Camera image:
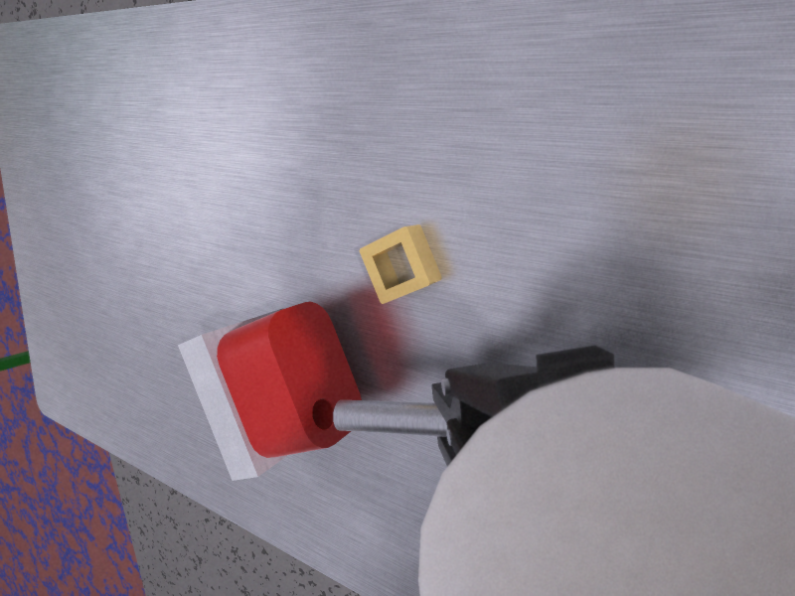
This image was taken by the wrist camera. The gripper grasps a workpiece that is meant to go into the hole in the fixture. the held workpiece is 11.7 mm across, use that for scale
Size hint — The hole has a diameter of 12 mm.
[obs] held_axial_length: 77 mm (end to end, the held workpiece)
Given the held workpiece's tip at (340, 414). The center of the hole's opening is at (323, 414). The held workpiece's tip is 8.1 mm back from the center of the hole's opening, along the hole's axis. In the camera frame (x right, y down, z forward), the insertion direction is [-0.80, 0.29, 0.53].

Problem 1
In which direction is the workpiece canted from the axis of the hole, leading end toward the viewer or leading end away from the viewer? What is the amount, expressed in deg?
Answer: 13.0 degrees toward
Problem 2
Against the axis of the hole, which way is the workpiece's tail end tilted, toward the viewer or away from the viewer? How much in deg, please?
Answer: 13.0 degrees away
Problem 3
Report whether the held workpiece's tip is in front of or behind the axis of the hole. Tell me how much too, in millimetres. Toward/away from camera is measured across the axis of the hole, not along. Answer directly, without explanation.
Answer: 1 mm behind
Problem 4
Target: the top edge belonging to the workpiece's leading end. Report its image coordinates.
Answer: (340, 399)
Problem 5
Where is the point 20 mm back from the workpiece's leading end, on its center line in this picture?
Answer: (387, 417)
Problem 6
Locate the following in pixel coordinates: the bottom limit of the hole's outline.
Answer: (326, 429)
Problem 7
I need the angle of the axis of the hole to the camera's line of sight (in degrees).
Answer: 46.3
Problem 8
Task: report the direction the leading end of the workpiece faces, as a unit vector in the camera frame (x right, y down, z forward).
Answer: [-0.93, 0.04, 0.36]
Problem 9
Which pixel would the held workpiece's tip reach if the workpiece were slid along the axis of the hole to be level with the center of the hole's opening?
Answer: (325, 418)
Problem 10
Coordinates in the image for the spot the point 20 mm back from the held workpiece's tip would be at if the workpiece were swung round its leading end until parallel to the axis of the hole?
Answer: (380, 406)
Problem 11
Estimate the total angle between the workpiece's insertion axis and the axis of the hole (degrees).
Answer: 18.6
